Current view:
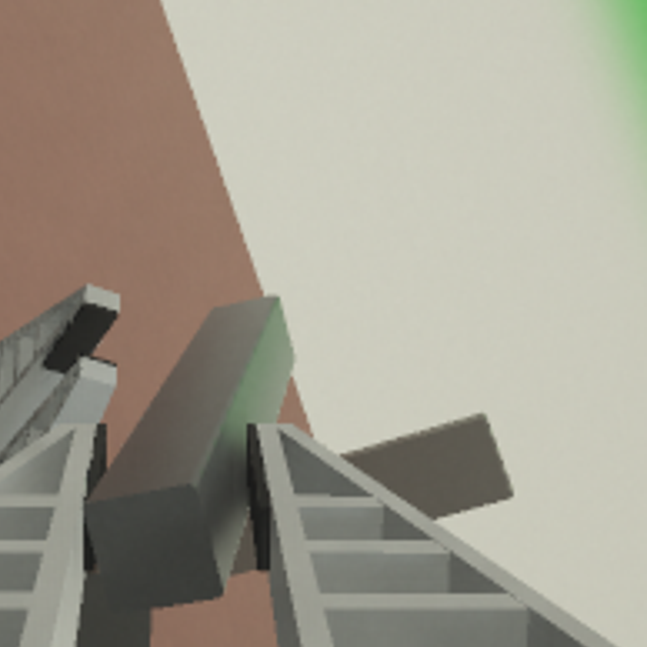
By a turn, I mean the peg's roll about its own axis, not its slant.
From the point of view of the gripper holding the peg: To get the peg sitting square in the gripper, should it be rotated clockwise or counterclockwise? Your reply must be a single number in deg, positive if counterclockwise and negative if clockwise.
-15
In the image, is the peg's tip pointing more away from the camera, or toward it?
away
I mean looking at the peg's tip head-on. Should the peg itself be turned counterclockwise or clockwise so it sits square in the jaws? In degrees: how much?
15 deg counterclockwise
